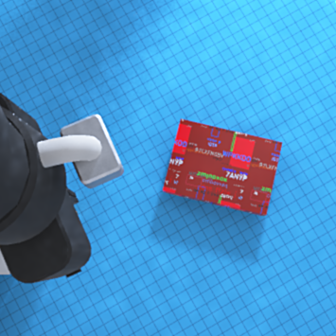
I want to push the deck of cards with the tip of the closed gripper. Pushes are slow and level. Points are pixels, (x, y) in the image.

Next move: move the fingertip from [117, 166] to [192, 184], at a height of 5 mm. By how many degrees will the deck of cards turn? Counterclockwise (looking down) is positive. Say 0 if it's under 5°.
17
